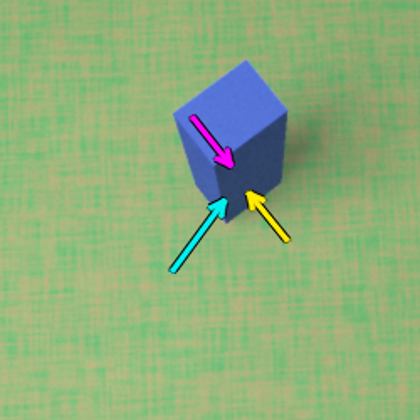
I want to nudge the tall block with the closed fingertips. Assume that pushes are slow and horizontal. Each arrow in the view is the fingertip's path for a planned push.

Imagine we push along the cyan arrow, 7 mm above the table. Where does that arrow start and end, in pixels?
From [172, 270] to [224, 201]

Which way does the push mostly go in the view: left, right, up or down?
up

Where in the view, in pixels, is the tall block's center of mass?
[234, 153]

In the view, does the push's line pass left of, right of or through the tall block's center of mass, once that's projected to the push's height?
Through it

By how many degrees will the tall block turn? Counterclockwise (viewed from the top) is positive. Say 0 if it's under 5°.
0
